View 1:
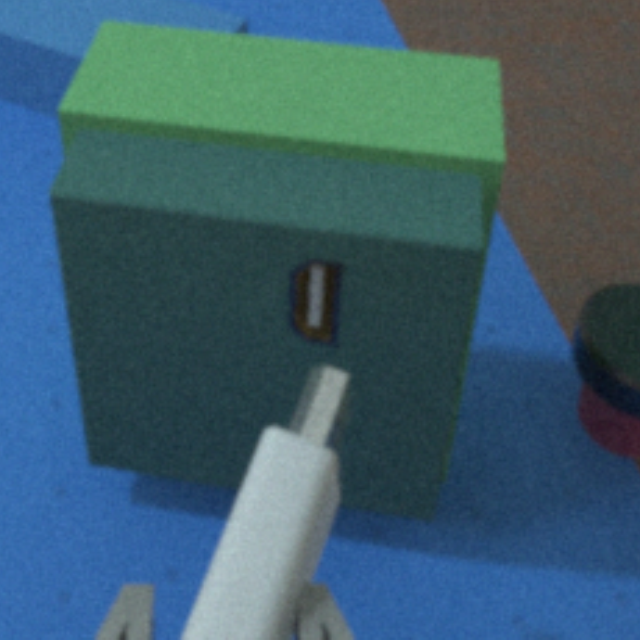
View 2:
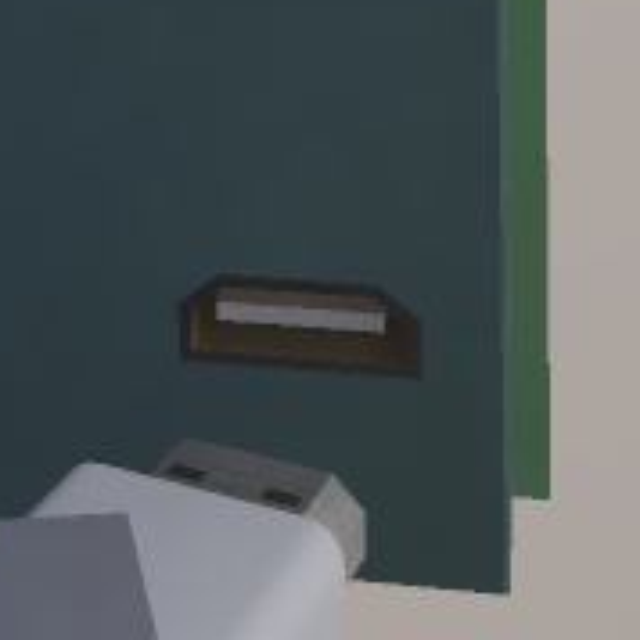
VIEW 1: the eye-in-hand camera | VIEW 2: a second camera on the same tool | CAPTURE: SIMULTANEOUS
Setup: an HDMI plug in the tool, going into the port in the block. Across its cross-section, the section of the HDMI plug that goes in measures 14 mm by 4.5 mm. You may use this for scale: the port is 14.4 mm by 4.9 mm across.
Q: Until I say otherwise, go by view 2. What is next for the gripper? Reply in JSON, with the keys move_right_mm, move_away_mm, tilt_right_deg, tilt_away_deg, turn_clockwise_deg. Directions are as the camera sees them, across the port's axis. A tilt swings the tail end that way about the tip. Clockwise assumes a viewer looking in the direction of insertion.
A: {"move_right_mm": 0.9, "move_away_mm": -3.6, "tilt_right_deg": 16, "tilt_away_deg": 12, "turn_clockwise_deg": 0}

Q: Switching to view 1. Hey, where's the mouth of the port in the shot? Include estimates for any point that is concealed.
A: [314, 302]

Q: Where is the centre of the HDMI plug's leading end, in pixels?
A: [331, 389]

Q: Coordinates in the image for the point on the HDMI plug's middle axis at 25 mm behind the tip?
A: [249, 612]

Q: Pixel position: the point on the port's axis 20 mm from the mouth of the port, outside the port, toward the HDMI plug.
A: [294, 444]

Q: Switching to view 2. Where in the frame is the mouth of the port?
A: [298, 324]

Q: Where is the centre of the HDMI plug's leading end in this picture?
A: [258, 490]

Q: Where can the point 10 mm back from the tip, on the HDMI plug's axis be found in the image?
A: [195, 570]

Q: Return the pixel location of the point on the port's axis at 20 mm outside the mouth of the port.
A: [264, 554]

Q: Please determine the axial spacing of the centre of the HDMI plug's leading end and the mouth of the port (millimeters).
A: 11.2 mm

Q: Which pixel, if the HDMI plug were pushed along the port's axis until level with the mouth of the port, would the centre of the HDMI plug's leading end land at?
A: [278, 367]

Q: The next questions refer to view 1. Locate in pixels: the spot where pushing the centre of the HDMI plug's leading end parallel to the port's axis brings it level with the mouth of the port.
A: [340, 314]
